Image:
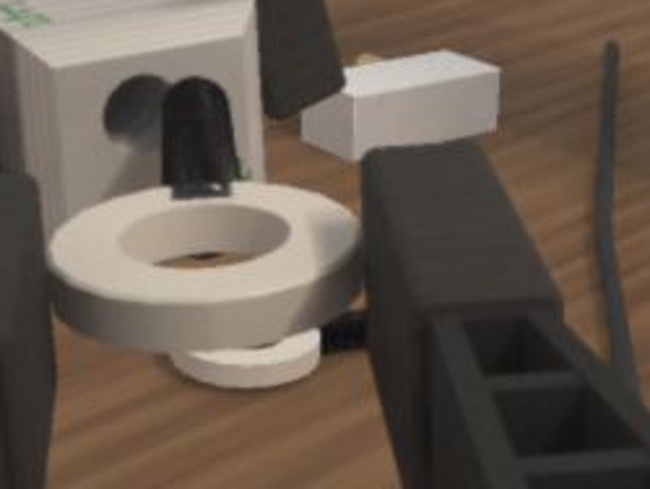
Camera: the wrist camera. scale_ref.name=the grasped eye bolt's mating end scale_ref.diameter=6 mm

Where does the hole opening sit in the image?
(142,114)
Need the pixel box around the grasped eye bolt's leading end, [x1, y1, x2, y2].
[161, 75, 229, 140]
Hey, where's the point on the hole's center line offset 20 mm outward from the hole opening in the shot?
(239,183)
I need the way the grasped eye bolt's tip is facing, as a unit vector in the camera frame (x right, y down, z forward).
[-0.07, -0.30, 0.95]
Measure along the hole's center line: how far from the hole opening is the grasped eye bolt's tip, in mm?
1.2 mm
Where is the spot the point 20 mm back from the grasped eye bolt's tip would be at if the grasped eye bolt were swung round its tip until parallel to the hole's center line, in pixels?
(298,175)
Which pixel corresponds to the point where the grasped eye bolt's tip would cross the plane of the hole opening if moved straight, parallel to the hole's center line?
(190,104)
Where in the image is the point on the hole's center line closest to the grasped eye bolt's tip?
(147,117)
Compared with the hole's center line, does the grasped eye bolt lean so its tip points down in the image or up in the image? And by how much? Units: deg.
1° up
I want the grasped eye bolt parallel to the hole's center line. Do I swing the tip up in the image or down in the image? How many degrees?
1° down
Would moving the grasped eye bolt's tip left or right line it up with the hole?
Left
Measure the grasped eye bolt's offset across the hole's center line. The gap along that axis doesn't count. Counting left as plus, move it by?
4.4 mm
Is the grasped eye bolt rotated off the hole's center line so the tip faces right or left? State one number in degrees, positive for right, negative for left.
22
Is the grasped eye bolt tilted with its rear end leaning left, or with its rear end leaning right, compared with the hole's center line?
Left
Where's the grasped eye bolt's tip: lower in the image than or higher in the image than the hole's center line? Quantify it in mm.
0.3 mm higher
